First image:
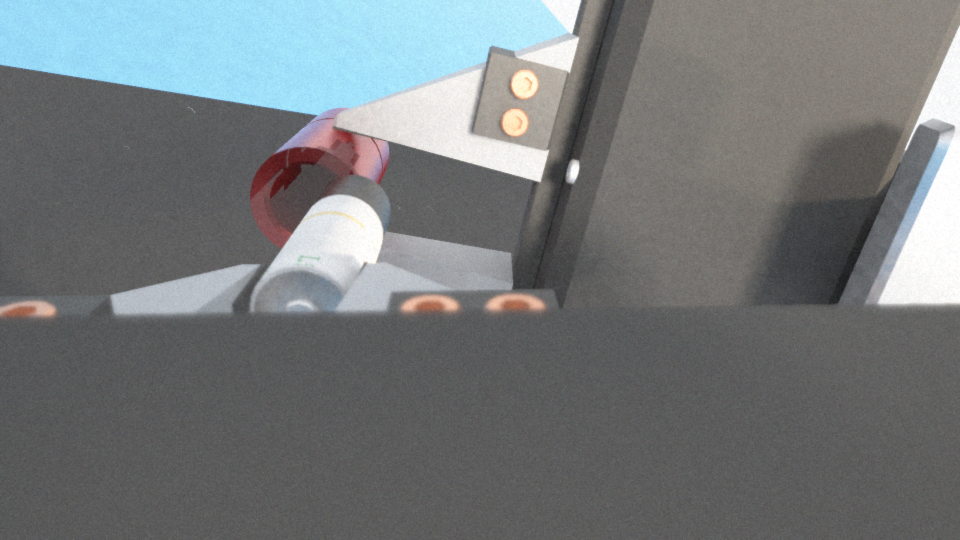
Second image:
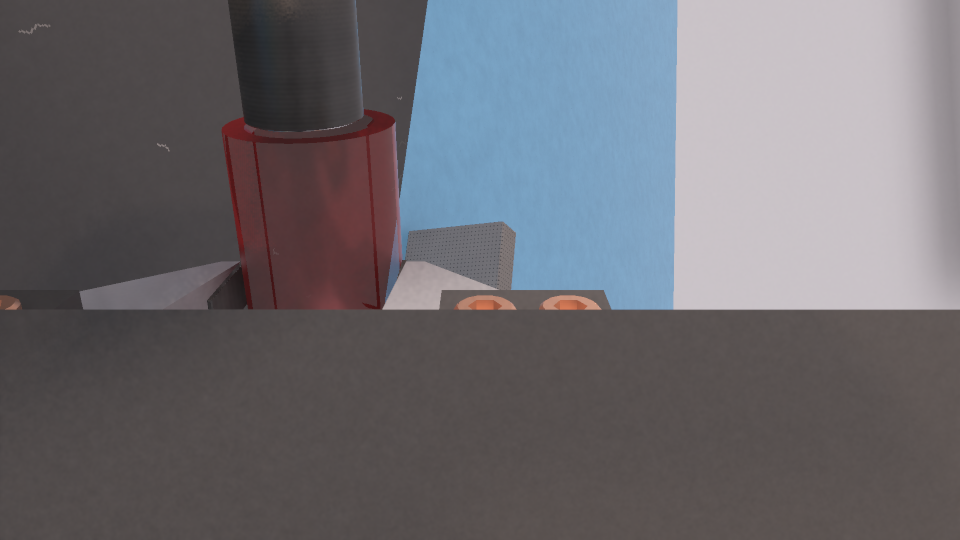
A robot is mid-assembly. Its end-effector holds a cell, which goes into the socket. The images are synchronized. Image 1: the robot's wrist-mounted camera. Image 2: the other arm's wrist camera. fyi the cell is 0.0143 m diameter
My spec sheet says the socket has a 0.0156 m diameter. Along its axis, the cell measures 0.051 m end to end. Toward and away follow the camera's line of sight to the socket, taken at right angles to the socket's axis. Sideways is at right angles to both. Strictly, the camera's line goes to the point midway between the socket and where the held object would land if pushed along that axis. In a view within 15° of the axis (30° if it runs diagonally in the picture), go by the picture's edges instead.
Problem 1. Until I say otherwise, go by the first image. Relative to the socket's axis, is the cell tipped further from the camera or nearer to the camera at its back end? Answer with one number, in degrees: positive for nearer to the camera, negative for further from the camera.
0
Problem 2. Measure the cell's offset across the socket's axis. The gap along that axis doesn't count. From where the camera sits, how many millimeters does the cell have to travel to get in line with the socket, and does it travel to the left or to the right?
8.5 mm, to the left
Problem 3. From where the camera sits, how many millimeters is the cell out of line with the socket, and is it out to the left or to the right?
8.5 mm, to the right
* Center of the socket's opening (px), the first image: (307,203)
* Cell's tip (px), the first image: (354,209)
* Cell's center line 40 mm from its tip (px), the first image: (316,286)
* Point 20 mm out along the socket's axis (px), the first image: (284,235)
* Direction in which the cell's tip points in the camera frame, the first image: [-0.02, -0.36, 0.93]
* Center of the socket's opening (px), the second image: (310,123)
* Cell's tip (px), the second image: (305,120)
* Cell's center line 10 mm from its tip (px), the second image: (296,35)
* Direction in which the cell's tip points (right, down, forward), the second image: [0.01, 0.92, 0.40]
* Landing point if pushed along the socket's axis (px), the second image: (307,140)
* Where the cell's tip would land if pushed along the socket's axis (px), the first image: (356,205)
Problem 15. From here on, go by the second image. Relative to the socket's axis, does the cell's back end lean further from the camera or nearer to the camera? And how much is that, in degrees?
0°
